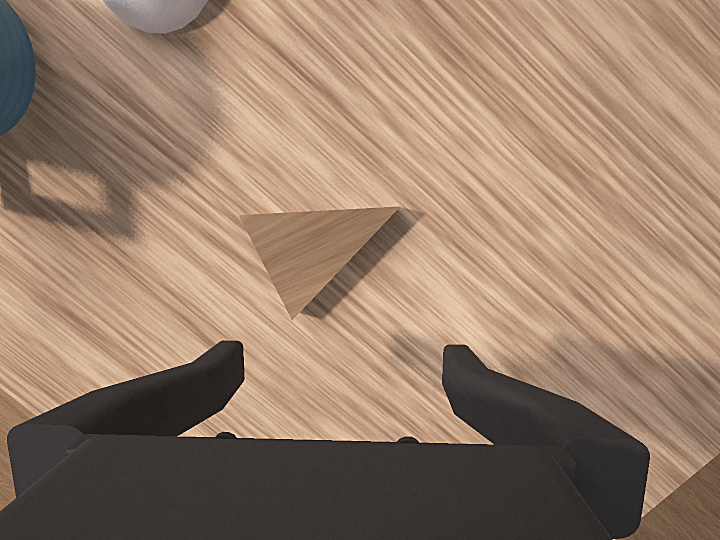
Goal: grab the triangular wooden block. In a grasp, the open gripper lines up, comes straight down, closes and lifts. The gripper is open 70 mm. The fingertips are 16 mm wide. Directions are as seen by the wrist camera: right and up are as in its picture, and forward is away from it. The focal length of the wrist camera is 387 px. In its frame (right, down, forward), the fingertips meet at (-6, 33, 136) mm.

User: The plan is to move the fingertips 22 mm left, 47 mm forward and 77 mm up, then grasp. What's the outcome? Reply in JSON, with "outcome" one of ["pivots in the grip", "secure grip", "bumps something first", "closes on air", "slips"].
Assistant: {"outcome": "closes on air"}

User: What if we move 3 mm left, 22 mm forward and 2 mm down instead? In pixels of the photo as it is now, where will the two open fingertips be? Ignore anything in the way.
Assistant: (253, 355) and (423, 358)

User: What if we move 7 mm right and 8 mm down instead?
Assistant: (264, 385) and (463, 389)

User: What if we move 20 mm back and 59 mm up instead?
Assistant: (224, 182) and (456, 183)

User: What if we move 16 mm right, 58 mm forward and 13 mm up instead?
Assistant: (309, 310) and (449, 312)

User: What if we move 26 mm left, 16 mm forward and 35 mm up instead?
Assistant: (191, 264) and (368, 266)

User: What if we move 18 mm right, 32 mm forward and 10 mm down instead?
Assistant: (306, 367) and (467, 370)

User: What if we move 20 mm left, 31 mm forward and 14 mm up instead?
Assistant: (219, 313) and (380, 316)
